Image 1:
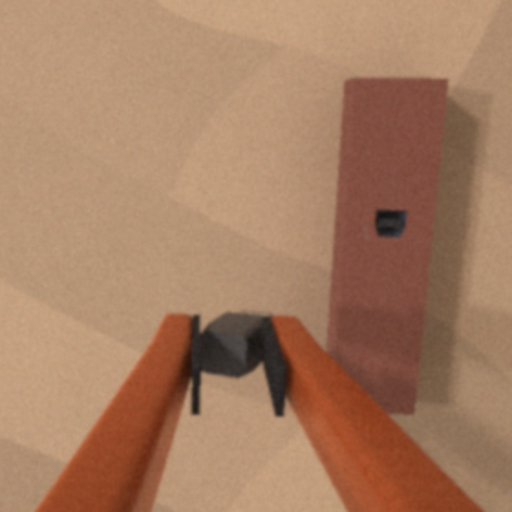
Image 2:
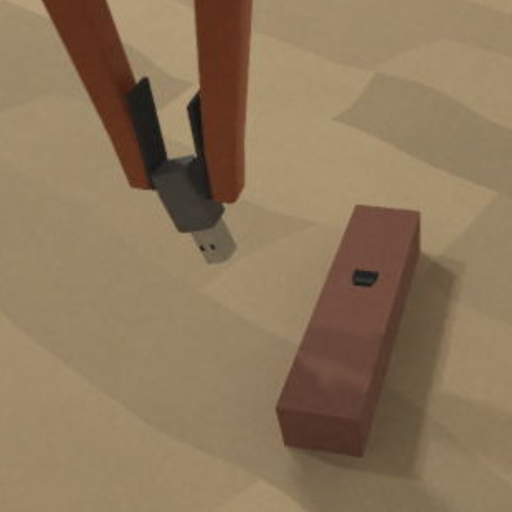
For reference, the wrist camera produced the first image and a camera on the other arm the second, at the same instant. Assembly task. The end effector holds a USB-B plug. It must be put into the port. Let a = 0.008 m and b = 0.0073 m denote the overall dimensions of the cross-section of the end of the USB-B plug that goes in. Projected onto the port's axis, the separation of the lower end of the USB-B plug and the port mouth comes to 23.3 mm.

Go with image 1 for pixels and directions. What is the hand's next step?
Tilt the USB-B plug's rear end 16.4° right and 5.2° down in the image, pivoting on its tip. Shift the USB-B plug 37 mm right and 23 mm up in the image. Then guide it straight in.
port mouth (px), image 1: (390, 223)
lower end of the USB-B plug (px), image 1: (257, 324)
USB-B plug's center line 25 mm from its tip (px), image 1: (228, 349)
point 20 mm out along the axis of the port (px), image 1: (408, 237)
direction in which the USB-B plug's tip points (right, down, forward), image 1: [0.37, -0.12, 0.92]
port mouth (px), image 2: (364, 278)
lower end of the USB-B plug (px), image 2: (221, 256)
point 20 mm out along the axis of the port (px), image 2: (360, 230)
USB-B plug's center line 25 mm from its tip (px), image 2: (180, 180)
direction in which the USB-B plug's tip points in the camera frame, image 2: [0.27, 0.74, 0.62]
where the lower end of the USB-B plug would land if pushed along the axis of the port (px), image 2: (236, 313)
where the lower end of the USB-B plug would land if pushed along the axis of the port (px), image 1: (256, 298)
